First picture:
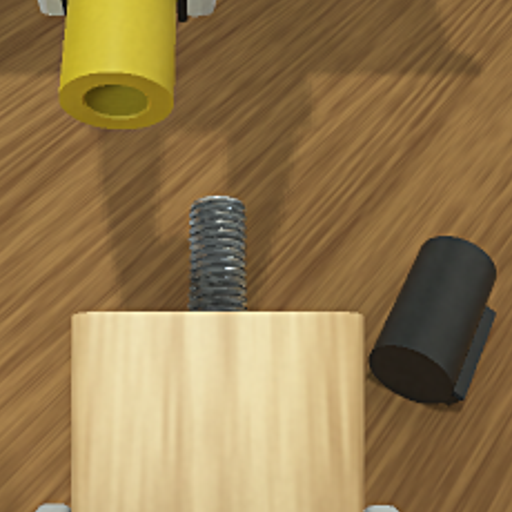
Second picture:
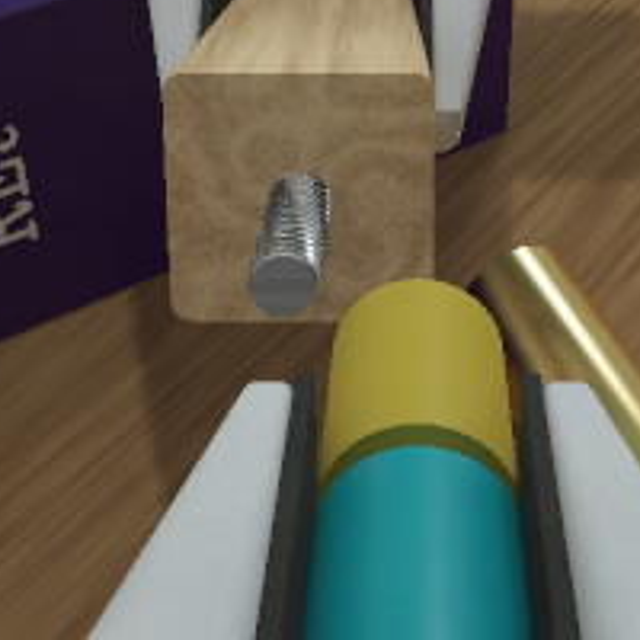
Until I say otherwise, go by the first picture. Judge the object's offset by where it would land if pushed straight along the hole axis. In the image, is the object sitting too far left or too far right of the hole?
Right
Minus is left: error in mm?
11 mm
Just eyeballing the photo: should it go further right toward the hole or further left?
It should go further left.
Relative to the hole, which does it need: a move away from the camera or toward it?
toward
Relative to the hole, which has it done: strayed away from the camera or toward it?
away
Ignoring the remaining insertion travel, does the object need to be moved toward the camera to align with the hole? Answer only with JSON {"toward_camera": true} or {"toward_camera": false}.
{"toward_camera": true}
